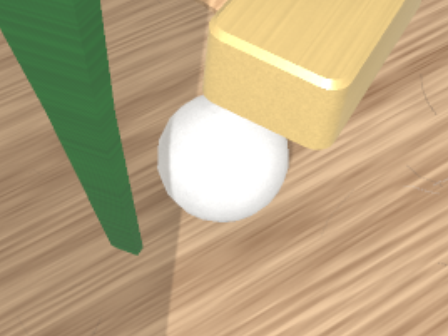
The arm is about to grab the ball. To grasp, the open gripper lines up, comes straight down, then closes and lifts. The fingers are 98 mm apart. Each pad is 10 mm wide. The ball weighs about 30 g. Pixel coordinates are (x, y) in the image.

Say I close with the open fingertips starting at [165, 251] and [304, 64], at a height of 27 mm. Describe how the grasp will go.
It's held firmly, and lifts cleanly.
